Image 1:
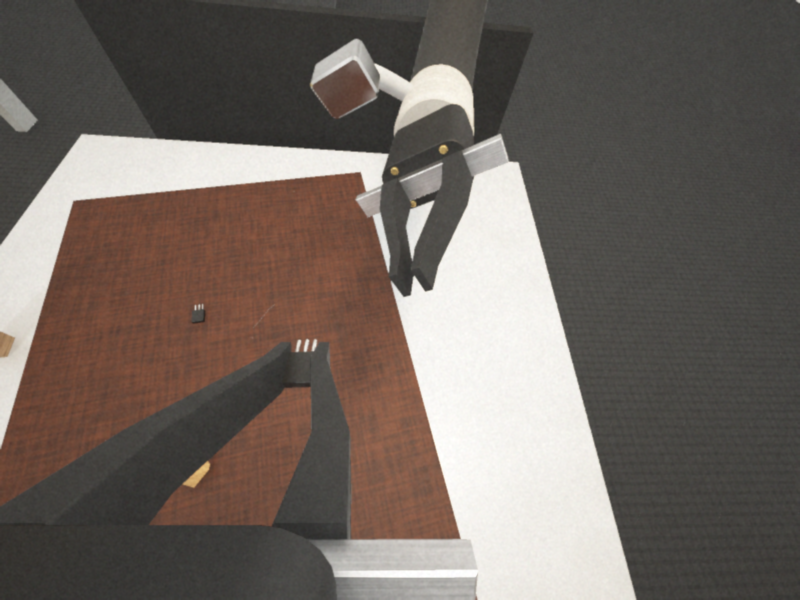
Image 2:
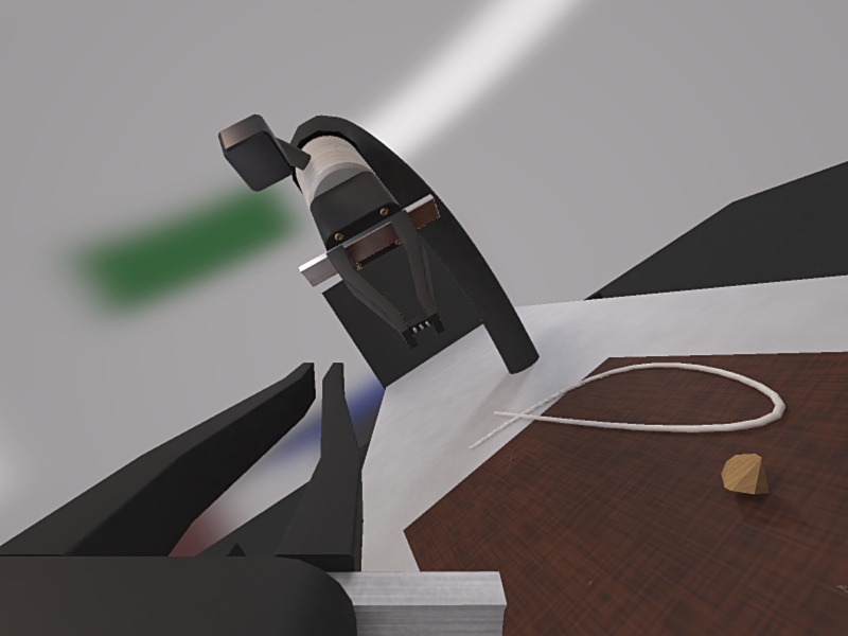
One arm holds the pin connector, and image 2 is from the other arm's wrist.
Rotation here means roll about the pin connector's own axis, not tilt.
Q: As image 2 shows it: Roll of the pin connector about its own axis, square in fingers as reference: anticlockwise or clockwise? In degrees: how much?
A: 5° clockwise
